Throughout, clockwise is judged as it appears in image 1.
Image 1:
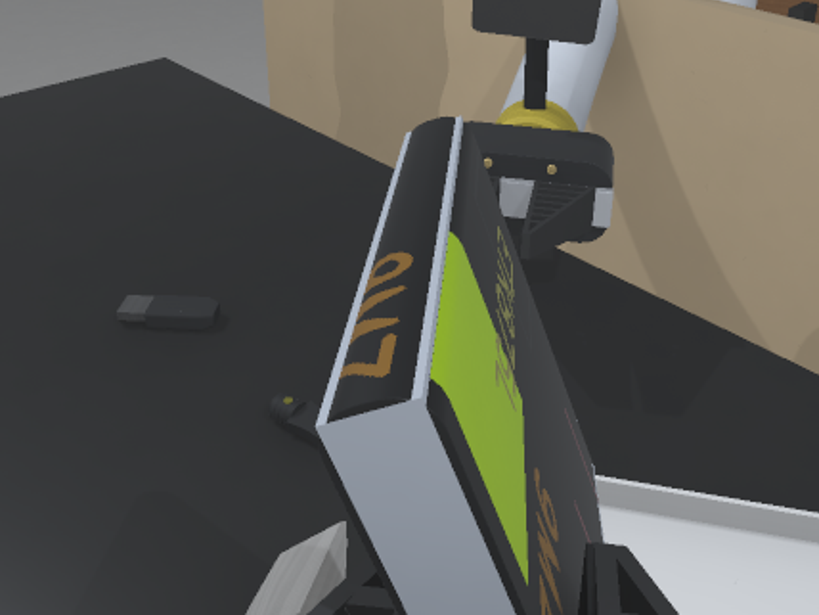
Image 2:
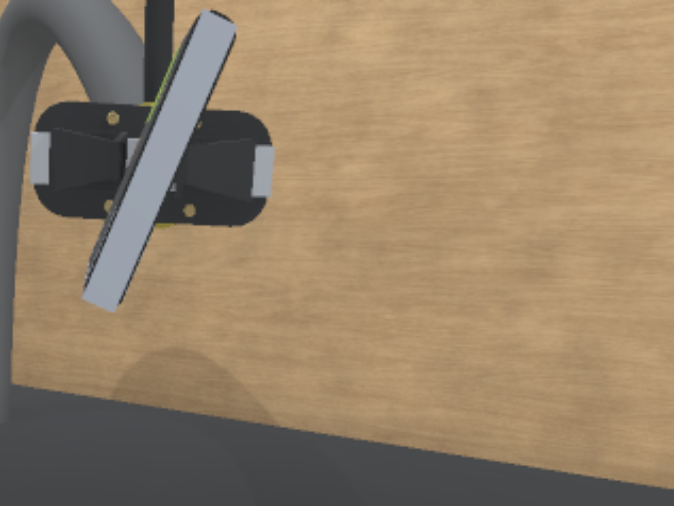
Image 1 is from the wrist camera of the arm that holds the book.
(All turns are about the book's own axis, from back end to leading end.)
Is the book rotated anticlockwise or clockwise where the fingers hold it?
Anticlockwise
